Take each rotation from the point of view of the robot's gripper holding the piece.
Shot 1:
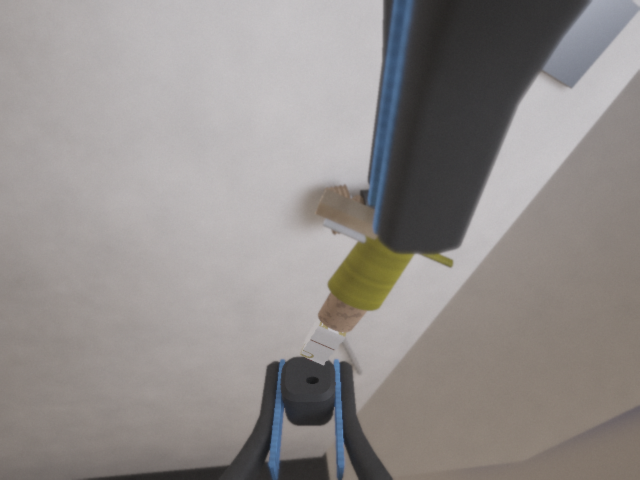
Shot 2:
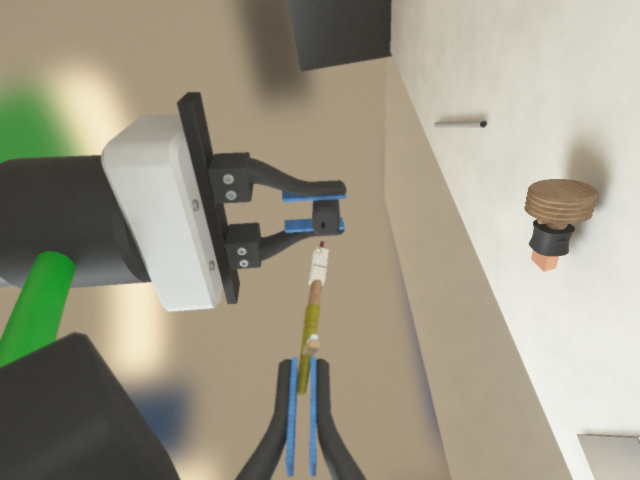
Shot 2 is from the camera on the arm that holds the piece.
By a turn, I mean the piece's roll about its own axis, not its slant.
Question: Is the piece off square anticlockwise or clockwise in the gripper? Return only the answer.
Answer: Clockwise
